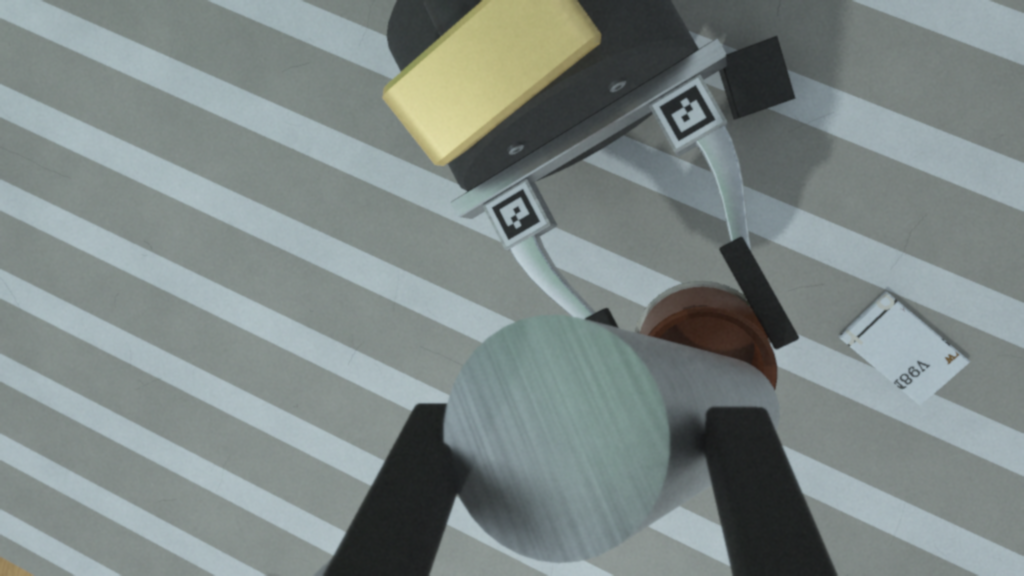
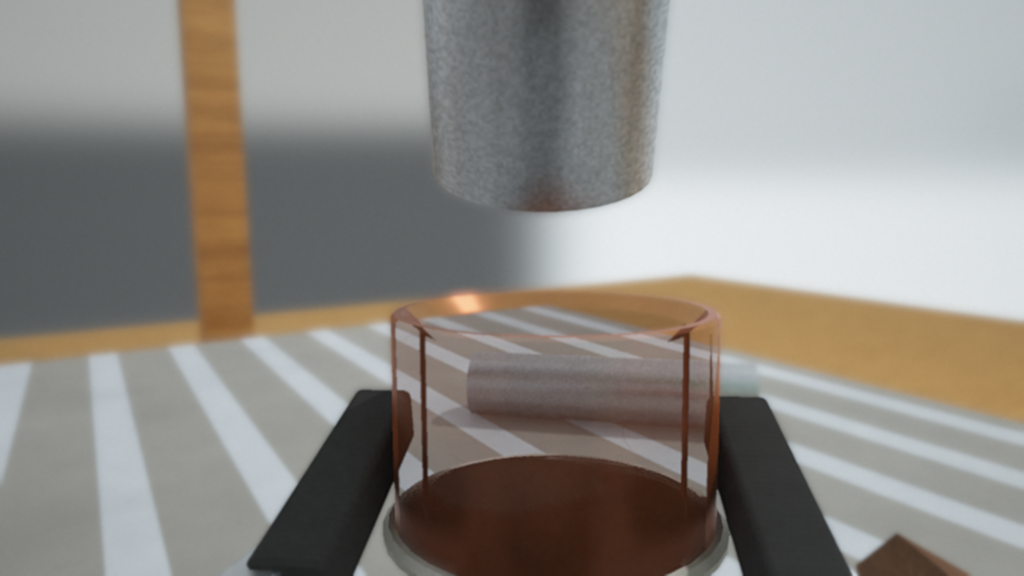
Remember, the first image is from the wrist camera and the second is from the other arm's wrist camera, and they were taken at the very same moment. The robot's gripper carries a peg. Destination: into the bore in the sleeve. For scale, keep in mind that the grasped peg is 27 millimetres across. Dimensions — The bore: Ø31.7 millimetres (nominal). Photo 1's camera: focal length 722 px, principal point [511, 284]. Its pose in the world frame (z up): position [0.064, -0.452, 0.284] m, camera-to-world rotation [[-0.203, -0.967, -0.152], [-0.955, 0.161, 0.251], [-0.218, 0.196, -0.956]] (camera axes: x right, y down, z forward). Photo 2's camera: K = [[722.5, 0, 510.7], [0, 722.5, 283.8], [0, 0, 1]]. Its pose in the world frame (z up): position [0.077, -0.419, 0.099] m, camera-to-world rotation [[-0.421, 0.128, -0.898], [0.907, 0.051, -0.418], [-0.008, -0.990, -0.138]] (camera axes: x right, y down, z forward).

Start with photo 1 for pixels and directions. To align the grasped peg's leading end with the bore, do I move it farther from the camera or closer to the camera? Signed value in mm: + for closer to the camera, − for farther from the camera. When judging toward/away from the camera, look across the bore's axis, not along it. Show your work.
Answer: Photo 1: leading end at [723, 410], bore at [705, 373]
Photo 2: leading end at [542, 166], bore at [553, 308]
Let g be the gap along the axis, d the offset away from photo 1's camera, and s the offset to the right in photo 1
s ≈ 3.0 mm
In photo 1 it looks 9.7 mm out along the axis: 0.34 g + 0.94 d - 0.02 s = 9.7
In photo 2 it looks 17.5 mm out along the axis: 0.99 g + 0.13 d + 0.05 s = 17.5
Solving: g = 17.0 mm, d = 4.2 mm
Answer: 4.2

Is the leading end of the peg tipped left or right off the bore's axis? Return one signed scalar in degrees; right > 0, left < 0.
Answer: 10

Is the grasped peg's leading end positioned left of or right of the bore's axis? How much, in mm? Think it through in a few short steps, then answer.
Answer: Leading end at [723, 410], bore at [705, 373]
Gap along the axis ≈ 17.0 mm
Pushed straight in, it lands at [718, 386]
Its miss has a component of 11.1 px right
Scale that way ≈ 3.71 px/mm
Offset = 11.1 / 3.71 = 3.0 mm
Answer: right, 3.0 mm

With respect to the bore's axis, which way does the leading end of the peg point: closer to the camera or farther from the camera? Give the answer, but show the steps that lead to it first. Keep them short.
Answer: Leading end at [723, 410]
50 mm back along its center line: [681, 416]
If it were straight, that would be at [745, 512]
The difference has a component of 92.0 px closer to the camera
At about 4.86 px/mm, that's 92.0 / 4.86 = 18.9 mm
Its rear end leans asin(18.9 / 50) = 22° that way, so its leading end points farther from the camera
Answer: farther

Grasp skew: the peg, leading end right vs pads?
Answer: yes
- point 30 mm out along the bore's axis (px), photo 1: [712, 416]
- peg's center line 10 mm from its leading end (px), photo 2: [544, 85]
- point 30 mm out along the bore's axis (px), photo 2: [552, 48]
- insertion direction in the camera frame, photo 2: [0.01, 0.99, 0.11]
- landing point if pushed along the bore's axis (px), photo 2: [543, 303]

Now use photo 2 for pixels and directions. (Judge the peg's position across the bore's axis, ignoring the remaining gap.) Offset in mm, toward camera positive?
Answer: -5.1 mm

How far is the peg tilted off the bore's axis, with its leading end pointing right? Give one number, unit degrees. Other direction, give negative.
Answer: -1
